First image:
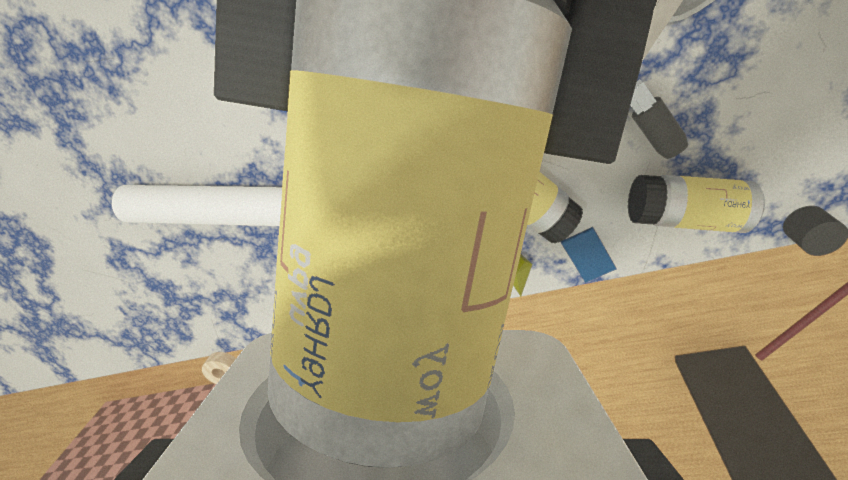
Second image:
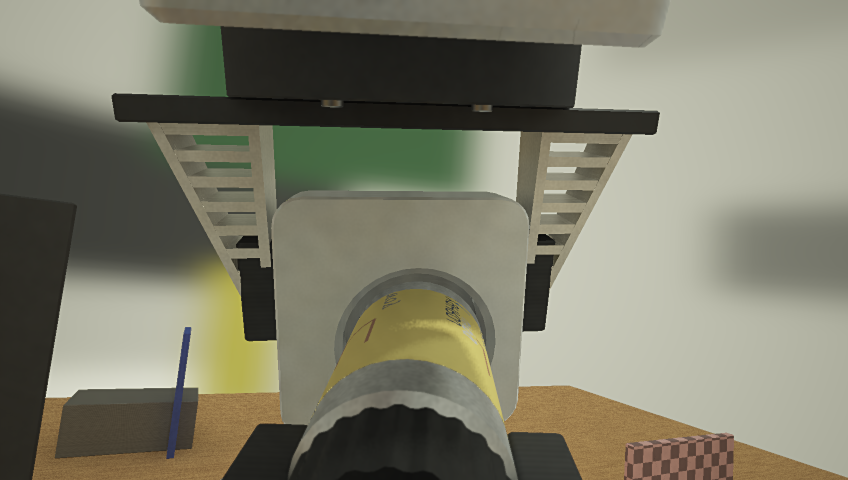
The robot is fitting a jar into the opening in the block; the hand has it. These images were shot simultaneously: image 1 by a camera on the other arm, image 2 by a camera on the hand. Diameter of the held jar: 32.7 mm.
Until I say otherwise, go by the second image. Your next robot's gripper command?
Swing the jar's tail end 9° right and 3° farther from the camera, pivoting on its leading end. Move the jar 2.8 mm farther from the camera. Then push it straight in.
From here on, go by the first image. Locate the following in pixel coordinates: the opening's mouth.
(380, 399)
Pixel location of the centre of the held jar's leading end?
(377, 396)
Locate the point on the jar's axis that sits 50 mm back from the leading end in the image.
(429, 56)
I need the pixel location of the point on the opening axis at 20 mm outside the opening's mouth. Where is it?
(377, 284)
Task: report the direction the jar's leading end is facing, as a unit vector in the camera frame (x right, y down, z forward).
[-0.16, 0.95, 0.28]
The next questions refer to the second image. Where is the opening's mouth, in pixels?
(416, 346)
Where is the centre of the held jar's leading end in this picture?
(418, 340)
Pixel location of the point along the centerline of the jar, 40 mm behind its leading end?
(408, 433)
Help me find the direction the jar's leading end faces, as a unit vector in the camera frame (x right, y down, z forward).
[0.03, -0.19, 0.98]
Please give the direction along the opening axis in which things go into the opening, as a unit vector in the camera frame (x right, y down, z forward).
[-0.13, -0.20, 0.97]
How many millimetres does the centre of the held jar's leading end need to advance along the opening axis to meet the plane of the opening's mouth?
2.4 mm
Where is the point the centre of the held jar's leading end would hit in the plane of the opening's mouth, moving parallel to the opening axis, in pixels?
(417, 336)
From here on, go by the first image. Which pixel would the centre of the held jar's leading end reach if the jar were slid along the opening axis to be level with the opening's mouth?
(377, 410)
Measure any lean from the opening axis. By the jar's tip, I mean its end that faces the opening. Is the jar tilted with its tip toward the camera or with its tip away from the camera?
It's tilted 2° with its tip away from the camera.
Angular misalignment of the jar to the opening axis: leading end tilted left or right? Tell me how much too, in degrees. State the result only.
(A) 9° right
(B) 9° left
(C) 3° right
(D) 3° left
B
